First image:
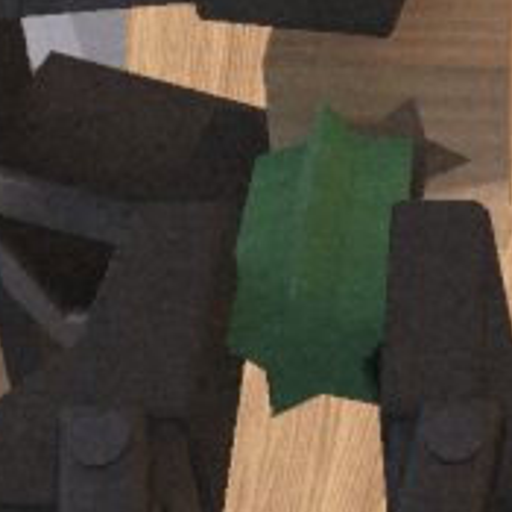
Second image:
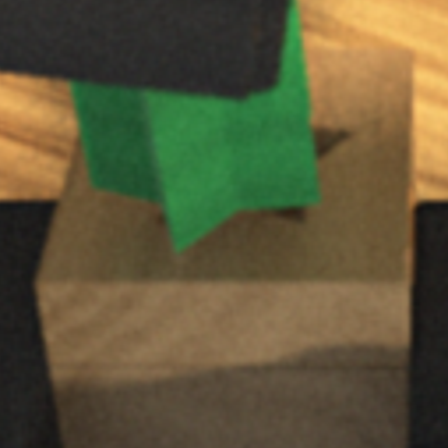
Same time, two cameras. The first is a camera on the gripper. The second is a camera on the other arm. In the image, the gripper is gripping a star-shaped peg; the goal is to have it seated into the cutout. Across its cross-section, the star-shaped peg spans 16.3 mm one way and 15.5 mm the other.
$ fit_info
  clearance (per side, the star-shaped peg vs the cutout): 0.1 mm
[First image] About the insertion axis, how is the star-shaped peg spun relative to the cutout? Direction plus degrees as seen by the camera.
CCW 25°
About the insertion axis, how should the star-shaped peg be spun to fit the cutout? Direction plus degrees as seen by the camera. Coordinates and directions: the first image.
CW 25°
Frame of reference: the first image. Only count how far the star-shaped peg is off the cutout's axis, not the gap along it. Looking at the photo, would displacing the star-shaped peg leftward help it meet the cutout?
No
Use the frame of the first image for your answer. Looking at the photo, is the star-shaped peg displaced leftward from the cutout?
Yes
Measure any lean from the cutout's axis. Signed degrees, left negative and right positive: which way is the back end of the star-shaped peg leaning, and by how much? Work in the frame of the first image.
+2°
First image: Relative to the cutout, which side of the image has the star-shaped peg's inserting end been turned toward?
Left
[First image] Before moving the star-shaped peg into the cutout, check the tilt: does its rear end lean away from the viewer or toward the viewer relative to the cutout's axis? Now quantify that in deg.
5 degrees toward
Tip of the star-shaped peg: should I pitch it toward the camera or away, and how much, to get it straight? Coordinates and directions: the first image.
Toward, 5°
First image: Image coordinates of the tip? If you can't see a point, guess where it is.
x=339, y=165
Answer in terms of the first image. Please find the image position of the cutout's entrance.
x=390, y=158
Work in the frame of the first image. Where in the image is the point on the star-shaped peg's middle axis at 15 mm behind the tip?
x=326, y=260
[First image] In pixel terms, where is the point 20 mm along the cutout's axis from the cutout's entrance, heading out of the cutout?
x=369, y=297
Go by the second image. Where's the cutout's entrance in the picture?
x=240, y=156
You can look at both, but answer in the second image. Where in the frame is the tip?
x=217, y=176
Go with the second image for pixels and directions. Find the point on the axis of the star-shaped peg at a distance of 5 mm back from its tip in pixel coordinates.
x=207, y=117
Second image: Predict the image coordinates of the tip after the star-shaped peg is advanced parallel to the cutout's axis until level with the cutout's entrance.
x=220, y=203
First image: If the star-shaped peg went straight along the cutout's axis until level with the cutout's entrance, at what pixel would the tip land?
x=342, y=150
